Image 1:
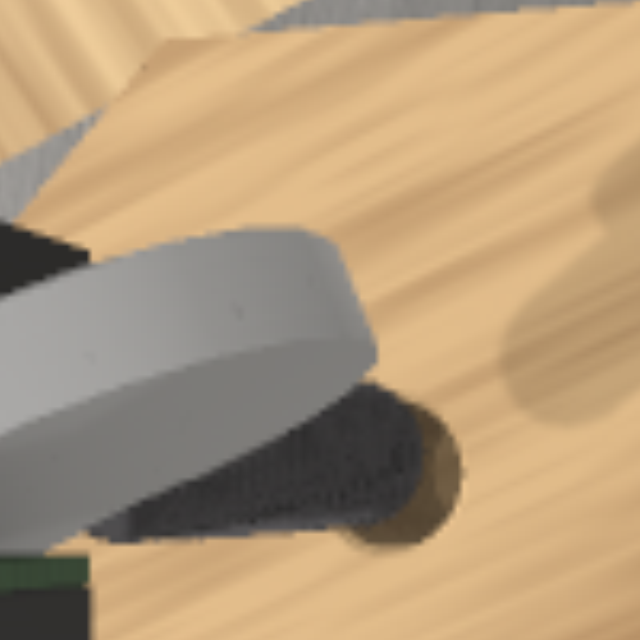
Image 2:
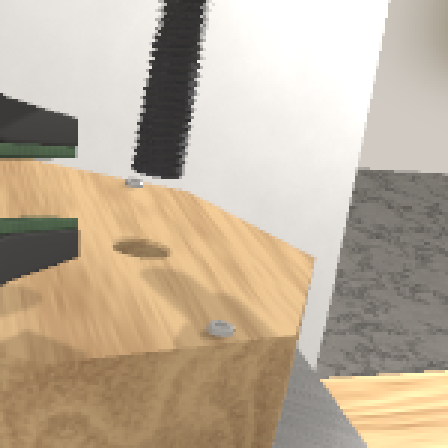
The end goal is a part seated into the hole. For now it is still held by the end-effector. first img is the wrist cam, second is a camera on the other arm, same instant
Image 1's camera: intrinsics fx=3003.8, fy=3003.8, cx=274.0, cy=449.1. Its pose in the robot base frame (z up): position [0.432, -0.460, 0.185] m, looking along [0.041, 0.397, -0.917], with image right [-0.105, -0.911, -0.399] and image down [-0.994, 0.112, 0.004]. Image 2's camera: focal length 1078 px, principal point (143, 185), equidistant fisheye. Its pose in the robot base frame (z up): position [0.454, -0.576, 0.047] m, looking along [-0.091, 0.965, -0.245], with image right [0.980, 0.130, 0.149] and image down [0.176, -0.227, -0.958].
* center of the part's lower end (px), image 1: (358, 453)
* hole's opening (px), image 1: (389, 474)
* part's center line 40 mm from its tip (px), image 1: (50, 456)
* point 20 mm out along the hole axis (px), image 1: (277, 477)
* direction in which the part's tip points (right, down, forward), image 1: [0.44, 0.00, 0.90]
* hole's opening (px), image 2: (140, 247)
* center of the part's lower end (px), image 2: (156, 172)
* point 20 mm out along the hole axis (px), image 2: (157, 145)
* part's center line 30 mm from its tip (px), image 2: (184, 8)
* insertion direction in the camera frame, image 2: [-0.15, 0.96, 0.25]
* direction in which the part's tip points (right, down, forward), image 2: [-0.16, 0.97, 0.20]
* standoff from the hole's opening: 15.8 mm
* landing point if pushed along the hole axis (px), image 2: (143, 255)
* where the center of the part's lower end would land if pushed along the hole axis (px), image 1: (442, 452)
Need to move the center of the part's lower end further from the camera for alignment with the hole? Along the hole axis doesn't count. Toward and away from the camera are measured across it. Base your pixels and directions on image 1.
yes
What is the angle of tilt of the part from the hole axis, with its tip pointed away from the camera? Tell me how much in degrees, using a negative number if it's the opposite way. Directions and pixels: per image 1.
-3
